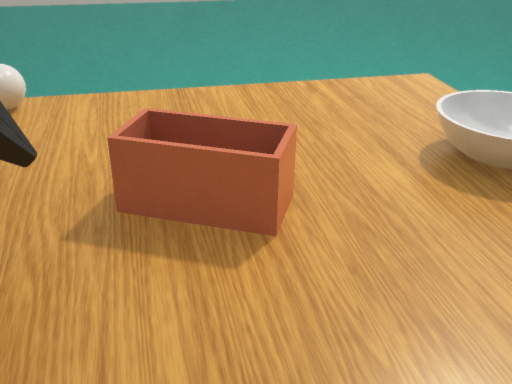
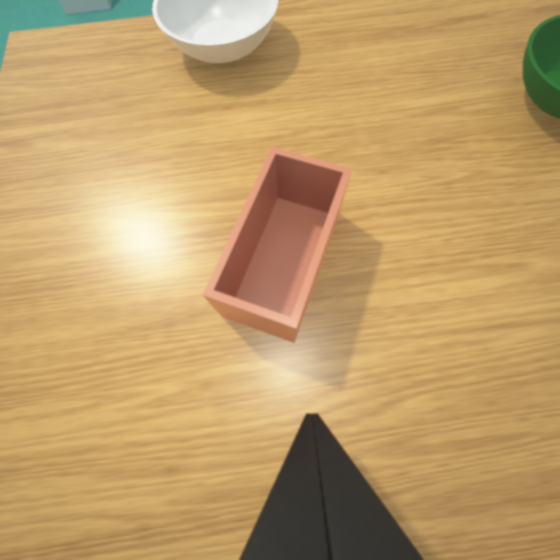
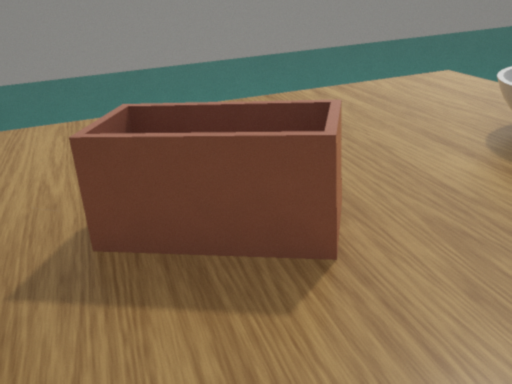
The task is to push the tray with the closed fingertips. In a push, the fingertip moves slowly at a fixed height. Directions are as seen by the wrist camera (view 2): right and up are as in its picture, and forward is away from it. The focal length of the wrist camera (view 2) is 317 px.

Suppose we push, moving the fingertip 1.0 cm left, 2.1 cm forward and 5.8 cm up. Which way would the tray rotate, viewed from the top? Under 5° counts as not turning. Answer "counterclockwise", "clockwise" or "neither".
neither

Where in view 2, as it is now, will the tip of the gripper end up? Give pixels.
(289, 288)

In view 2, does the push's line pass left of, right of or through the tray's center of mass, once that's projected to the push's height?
Through it

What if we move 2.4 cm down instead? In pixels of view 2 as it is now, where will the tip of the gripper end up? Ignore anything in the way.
(311, 470)

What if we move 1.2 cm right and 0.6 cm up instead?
(337, 405)

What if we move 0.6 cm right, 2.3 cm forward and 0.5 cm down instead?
(318, 408)

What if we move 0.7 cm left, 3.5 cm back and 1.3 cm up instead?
(302, 427)
